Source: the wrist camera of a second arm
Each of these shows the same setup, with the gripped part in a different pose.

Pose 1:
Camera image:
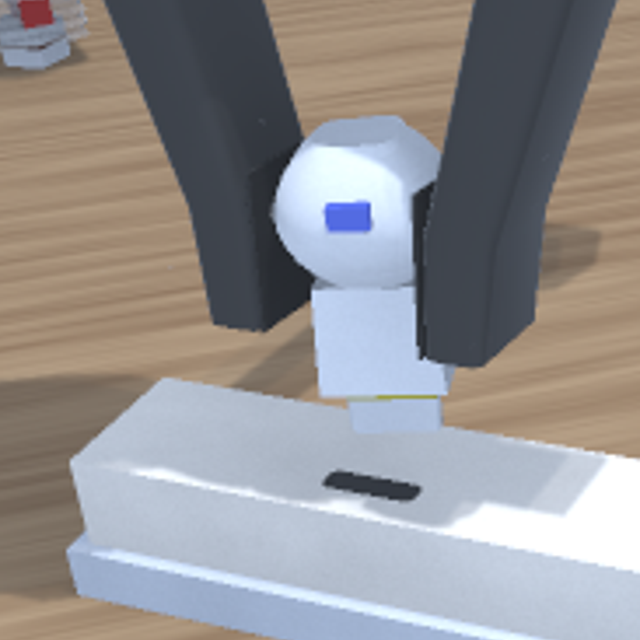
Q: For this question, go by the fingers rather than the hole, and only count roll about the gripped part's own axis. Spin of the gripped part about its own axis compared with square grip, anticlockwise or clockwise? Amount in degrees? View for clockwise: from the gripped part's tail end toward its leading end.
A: Anticlockwise, 15.9 degrees

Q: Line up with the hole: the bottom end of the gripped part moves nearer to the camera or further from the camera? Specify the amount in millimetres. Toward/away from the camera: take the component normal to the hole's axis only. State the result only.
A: Nearer, 2.9 mm

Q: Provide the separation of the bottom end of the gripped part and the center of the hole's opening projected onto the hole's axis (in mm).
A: 8.9 mm

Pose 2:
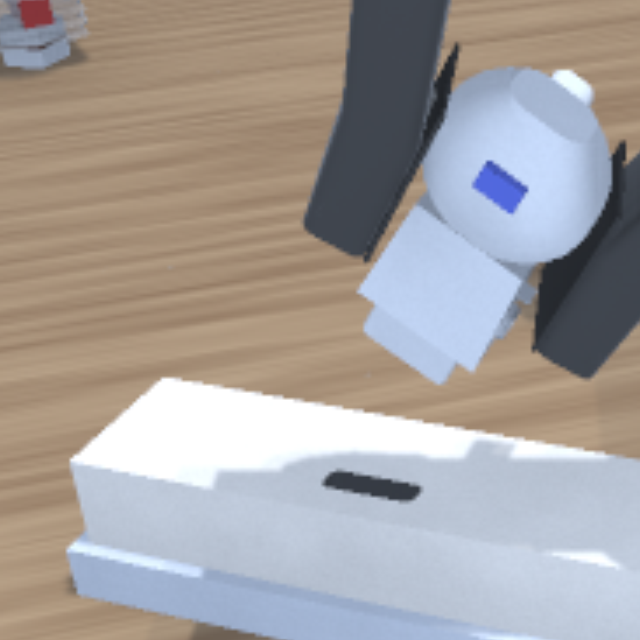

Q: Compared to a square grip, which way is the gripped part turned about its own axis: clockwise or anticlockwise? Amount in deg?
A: Clockwise, 13.3 degrees

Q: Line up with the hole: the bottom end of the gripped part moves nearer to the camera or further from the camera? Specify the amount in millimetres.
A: Further, 3.7 mm

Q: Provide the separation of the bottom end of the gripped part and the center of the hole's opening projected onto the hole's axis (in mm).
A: 25.3 mm

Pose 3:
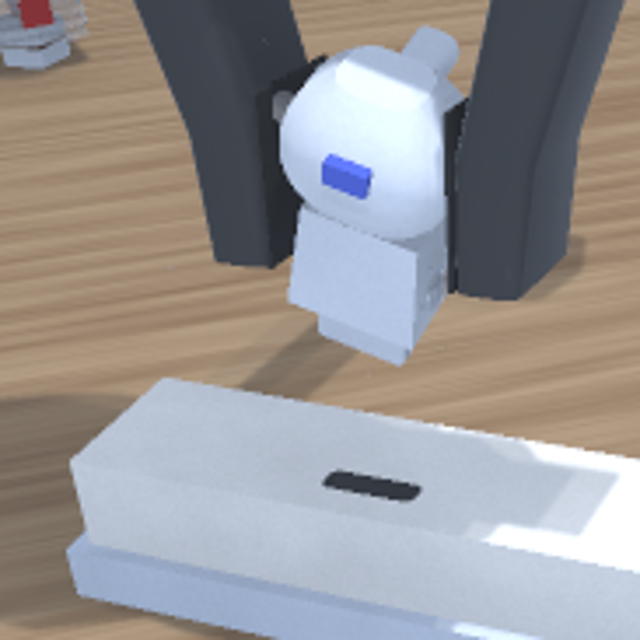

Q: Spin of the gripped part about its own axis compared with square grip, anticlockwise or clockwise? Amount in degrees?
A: Clockwise, 1.7 degrees

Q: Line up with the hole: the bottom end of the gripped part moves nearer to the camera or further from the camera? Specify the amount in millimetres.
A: Nearer, 2.3 mm

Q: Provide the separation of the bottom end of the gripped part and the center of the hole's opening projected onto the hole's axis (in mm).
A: 24.6 mm

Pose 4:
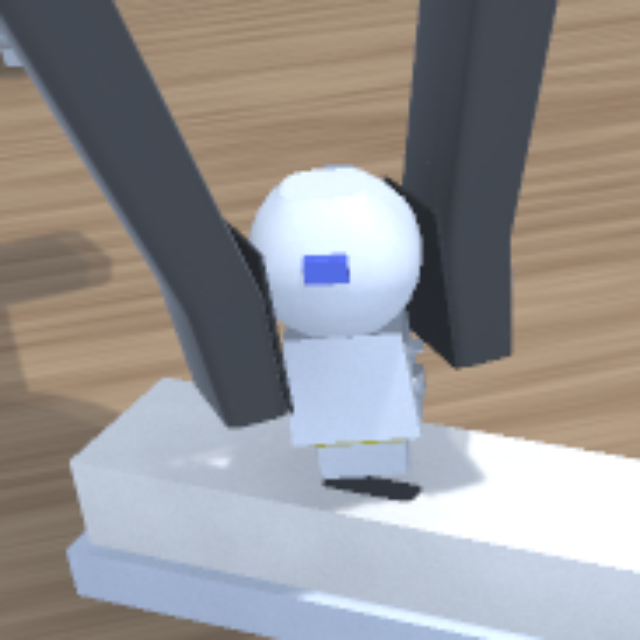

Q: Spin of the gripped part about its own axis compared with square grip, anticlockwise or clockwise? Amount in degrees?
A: Clockwise, 23.1 degrees

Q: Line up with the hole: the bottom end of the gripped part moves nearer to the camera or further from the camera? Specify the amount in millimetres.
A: Nearer, 0.3 mm

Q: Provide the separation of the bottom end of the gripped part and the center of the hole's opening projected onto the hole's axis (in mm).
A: 2.7 mm
